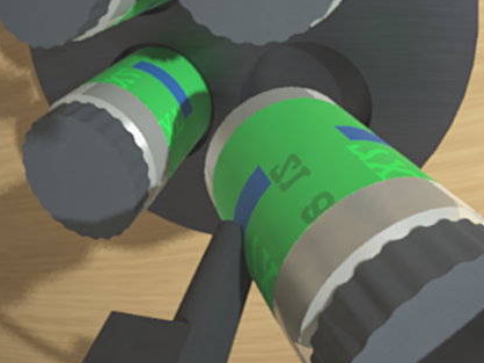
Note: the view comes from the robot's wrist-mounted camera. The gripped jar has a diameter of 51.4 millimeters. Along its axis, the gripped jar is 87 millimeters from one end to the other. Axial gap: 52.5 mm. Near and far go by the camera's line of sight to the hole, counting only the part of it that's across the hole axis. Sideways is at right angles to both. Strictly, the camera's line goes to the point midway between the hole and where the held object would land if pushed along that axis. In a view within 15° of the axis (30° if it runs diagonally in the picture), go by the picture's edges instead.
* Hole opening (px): (304, 107)
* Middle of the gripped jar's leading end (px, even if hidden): (279, 159)
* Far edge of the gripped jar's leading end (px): (262, 220)
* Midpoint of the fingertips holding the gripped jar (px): (379, 260)
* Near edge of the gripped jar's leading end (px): (300, 92)
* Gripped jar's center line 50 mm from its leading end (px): (355, 249)
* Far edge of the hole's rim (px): (282, 161)
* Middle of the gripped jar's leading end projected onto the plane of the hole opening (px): (304, 101)
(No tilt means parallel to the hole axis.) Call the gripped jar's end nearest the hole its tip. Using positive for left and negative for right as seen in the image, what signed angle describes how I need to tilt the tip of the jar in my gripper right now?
-31°
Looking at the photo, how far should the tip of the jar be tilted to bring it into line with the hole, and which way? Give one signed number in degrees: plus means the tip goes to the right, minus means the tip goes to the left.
31°
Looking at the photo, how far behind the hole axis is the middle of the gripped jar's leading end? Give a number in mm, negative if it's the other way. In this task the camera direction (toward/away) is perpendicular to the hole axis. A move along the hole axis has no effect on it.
-3
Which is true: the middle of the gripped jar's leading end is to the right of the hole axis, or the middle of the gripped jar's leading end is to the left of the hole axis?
Left
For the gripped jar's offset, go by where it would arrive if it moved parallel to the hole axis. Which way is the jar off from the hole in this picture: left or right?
left
